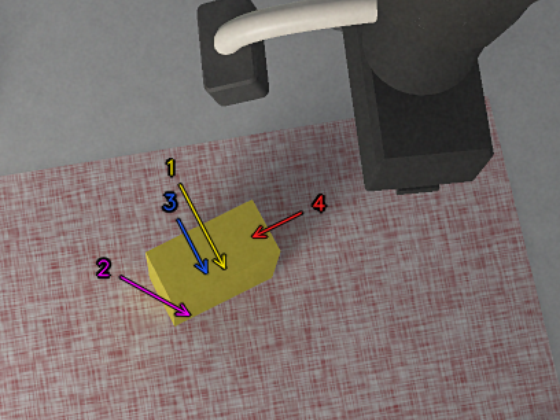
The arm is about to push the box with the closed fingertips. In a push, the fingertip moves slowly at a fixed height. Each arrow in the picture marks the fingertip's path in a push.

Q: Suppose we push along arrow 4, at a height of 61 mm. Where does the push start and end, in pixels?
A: From (301, 212) to (253, 236)

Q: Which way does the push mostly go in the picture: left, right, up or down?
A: left

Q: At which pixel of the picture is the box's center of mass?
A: (212, 265)

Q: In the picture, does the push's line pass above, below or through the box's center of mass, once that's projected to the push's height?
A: Through it

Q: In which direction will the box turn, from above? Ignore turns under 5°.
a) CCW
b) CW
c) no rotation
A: c
